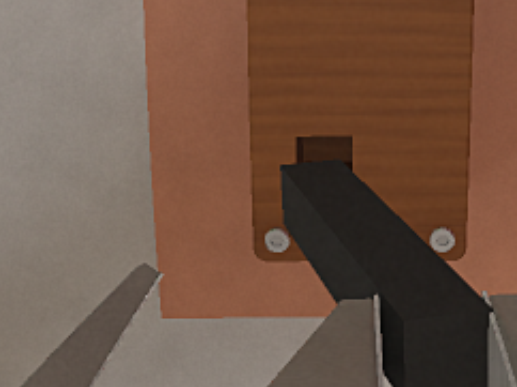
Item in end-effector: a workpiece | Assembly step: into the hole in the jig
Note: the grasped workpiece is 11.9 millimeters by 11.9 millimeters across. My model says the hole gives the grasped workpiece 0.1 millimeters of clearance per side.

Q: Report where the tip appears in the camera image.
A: [311, 191]

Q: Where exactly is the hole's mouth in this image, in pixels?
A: [324, 163]

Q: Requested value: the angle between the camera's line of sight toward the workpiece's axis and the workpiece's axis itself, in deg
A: 20 degrees

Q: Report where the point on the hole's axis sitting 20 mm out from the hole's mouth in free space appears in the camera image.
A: [321, 187]

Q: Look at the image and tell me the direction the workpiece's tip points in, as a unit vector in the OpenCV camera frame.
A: [-0.30, -0.41, 0.86]

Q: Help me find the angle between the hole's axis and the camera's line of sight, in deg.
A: 13 degrees

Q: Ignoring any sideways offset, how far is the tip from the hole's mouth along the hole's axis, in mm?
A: Hard to tell from nearly end-on: probably 13 to 37 mm. A look from the side would help.

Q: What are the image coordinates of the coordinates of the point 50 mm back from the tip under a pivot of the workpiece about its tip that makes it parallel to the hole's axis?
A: [297, 276]

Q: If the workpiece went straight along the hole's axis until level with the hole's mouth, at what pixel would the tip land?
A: [315, 166]

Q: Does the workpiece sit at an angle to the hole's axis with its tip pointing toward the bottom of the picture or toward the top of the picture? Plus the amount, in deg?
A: up, 1 degree

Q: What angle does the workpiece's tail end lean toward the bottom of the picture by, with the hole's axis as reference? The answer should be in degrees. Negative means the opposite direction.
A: 1

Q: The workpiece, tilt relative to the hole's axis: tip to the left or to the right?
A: left

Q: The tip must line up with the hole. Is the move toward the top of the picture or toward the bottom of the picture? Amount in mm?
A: up, 0.5 mm

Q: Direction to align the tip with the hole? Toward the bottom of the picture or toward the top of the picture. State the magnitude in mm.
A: up, 0.5 mm
